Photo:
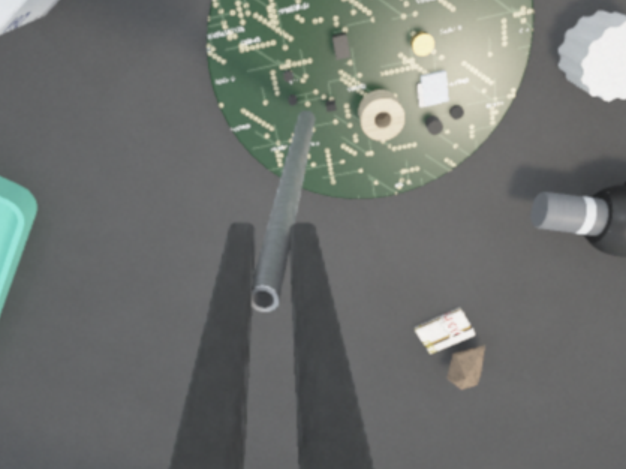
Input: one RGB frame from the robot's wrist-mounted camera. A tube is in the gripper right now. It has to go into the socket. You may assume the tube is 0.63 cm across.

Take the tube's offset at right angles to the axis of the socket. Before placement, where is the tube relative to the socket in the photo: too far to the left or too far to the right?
It's too far to the left.
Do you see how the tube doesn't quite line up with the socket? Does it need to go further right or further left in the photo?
It needs to go further right.
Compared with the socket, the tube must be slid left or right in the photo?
Right
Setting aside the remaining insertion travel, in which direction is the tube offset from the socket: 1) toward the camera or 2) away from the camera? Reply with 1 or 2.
1
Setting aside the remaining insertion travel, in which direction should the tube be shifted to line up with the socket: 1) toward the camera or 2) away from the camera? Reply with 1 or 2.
2
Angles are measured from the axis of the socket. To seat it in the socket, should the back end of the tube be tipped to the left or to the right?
right
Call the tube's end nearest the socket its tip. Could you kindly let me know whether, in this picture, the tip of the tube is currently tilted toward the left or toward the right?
The tip is tilted toward the right.
